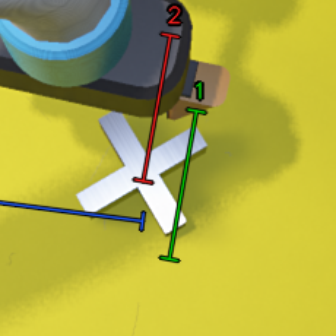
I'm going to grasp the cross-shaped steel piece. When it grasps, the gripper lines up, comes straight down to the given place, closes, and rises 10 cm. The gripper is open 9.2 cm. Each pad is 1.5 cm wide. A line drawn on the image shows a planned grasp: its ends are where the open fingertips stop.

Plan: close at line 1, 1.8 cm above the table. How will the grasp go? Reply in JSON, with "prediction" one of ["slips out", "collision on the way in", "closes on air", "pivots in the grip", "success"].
{"prediction": "success"}
